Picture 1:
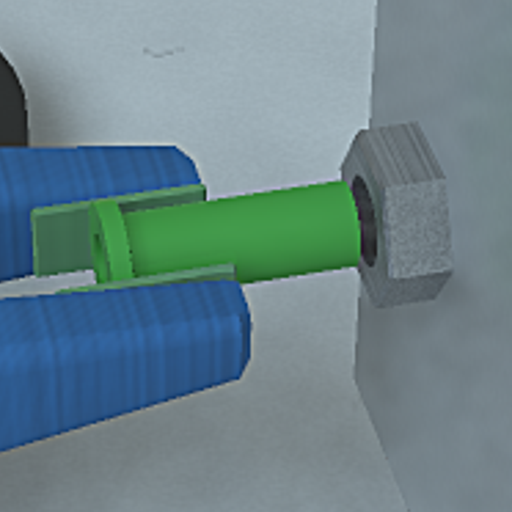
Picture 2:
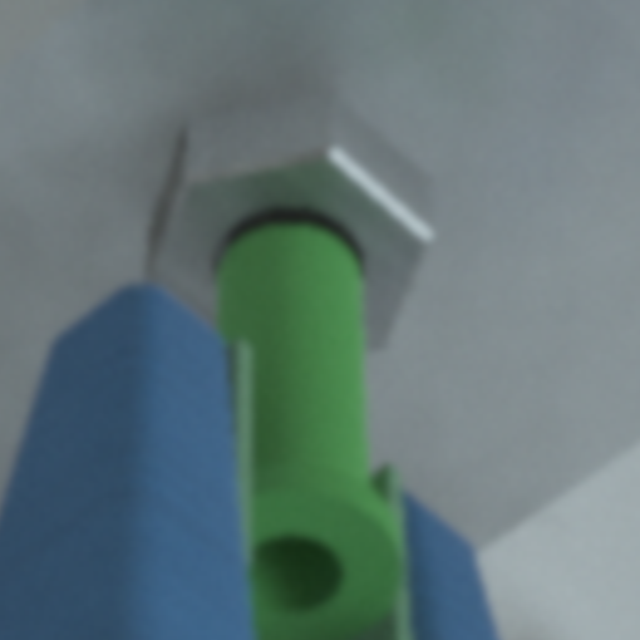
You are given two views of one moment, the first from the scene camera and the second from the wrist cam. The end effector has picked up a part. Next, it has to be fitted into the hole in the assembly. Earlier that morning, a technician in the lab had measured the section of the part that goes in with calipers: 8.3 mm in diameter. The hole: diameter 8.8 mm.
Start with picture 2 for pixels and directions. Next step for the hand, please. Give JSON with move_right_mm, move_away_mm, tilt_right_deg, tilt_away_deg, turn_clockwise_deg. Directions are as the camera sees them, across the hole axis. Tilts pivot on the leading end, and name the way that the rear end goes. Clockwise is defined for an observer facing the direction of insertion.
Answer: {"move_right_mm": 0.0, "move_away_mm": 0.0, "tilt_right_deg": 0, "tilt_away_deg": 0, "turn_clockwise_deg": 0}
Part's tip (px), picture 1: [348, 223]
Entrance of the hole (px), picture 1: [364, 221]
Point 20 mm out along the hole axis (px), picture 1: [157, 253]
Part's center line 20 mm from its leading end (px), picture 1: [141, 255]
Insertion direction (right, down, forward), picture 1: [0.98, -0.16, 0.15]
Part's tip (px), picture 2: [288, 283]
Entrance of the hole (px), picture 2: [288, 267]
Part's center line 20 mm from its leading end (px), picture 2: [291, 522]
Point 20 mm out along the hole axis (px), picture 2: [290, 502]
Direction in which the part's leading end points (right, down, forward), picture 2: [-0.01, -0.52, 0.86]
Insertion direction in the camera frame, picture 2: [-0.01, -0.52, 0.86]
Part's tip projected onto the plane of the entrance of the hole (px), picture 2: [288, 267]
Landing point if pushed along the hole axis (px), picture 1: [364, 221]
